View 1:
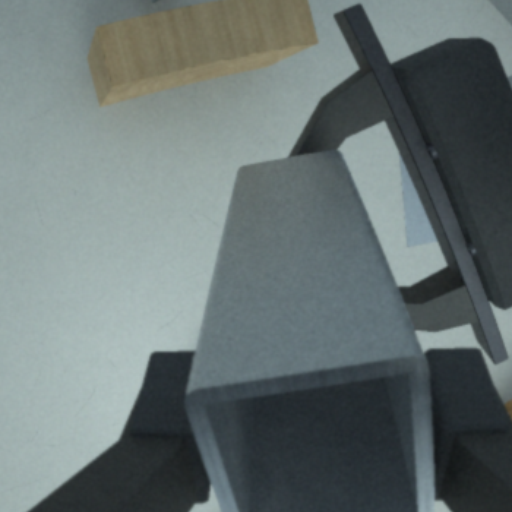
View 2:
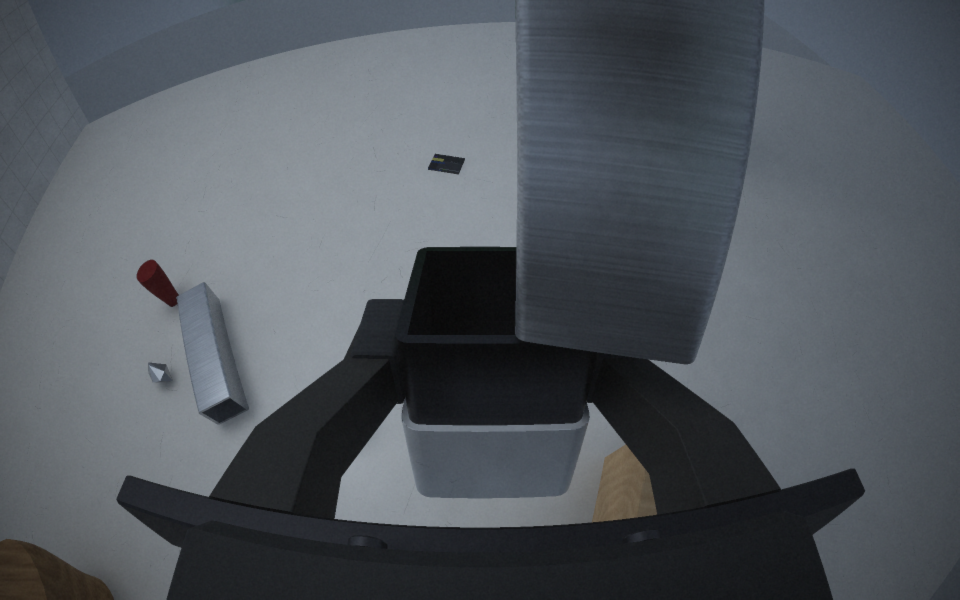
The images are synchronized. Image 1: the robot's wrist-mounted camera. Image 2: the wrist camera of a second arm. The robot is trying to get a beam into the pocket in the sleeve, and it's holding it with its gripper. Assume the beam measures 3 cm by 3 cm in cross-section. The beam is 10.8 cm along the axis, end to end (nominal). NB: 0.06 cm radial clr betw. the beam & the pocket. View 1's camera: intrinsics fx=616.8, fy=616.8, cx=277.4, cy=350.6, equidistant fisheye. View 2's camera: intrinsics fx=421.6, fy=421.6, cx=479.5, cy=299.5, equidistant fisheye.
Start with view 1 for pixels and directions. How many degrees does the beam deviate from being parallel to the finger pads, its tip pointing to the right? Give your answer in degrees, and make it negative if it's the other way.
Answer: -1
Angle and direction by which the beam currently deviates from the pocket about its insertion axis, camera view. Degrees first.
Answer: 17° clockwise
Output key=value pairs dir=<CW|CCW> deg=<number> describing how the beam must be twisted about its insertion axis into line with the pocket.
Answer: dir=CCW deg=17
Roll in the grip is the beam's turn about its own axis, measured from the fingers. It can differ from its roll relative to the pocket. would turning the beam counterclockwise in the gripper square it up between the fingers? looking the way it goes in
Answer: no
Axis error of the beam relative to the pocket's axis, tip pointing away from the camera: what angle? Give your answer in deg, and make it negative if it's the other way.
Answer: -2
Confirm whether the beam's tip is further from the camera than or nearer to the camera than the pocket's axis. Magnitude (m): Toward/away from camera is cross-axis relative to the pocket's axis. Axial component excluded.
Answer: 0.0223 m nearer
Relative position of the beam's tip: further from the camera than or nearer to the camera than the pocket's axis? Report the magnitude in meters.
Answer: 0.0223 m nearer
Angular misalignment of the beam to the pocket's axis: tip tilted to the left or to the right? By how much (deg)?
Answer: 1 degree left
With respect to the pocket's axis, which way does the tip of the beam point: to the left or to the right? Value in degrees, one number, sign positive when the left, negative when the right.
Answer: 1
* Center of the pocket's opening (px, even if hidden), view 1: [302, 275]
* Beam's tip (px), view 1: [297, 207]
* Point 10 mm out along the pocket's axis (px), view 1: [303, 289]
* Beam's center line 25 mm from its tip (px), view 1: [300, 238]
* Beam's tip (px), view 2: [609, 301]
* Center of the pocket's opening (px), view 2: [496, 286]
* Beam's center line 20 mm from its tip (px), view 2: [623, 198]
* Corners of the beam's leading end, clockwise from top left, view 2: [543, 255], [678, 272], [696, 366], [512, 339]
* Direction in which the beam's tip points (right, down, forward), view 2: [0.03, 0.83, 0.55]
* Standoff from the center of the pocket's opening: 0.0021 m
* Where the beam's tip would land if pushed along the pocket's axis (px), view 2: [607, 310]
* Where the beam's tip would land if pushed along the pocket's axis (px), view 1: [297, 205]
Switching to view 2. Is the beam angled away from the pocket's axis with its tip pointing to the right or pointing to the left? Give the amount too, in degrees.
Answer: 2 degrees right
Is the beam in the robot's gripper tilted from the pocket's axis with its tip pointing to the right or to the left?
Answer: Right
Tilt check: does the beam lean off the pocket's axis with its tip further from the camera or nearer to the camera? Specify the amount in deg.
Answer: 0 degrees
